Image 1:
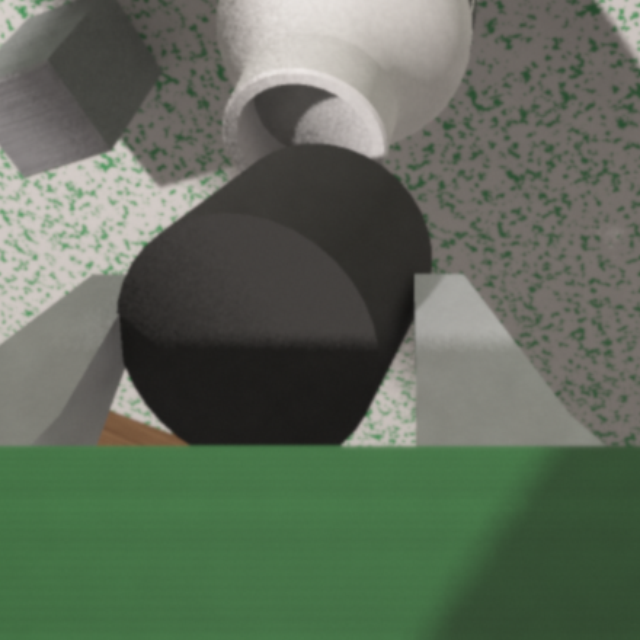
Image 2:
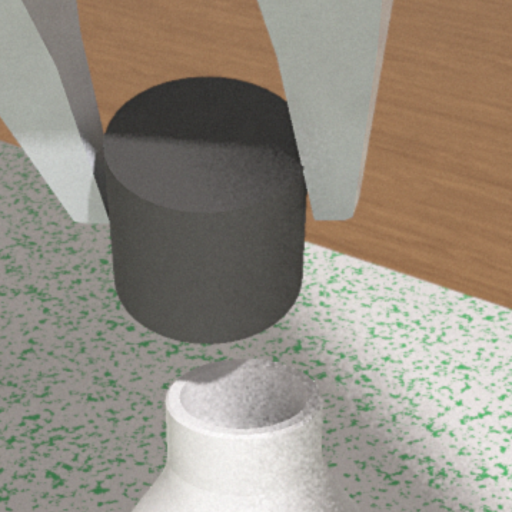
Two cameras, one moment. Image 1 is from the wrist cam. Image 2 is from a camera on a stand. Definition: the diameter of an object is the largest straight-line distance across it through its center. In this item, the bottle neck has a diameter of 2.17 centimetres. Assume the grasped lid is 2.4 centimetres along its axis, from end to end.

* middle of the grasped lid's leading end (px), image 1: (324,249)
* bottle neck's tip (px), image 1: (303,142)
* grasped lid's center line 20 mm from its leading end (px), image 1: (259,326)
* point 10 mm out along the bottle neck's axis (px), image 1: (285,190)
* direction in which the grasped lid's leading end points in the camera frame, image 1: [0.23, -0.25, 0.94]
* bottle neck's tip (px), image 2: (244,395)
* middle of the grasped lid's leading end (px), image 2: (208,274)
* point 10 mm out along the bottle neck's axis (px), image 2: (243,330)
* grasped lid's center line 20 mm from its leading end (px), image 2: (206,165)
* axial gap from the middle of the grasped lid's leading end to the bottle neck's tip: 16.2 mm
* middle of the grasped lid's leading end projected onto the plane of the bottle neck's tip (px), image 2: (210,378)
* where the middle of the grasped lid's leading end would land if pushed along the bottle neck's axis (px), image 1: (348,165)

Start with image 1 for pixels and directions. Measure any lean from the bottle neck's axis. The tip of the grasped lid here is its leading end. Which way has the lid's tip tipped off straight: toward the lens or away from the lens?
Away from the lens, by 17.0°.

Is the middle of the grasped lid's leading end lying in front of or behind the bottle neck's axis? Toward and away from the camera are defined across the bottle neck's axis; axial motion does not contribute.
behind

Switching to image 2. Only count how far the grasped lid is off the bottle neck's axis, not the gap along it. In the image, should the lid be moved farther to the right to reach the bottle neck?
Yes
